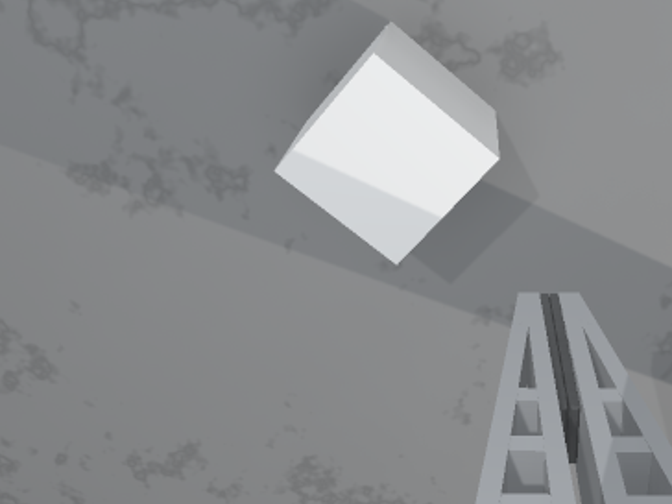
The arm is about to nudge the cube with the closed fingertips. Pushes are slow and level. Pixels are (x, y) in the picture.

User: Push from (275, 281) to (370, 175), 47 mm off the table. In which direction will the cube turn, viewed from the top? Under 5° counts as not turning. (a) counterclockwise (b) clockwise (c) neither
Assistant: c
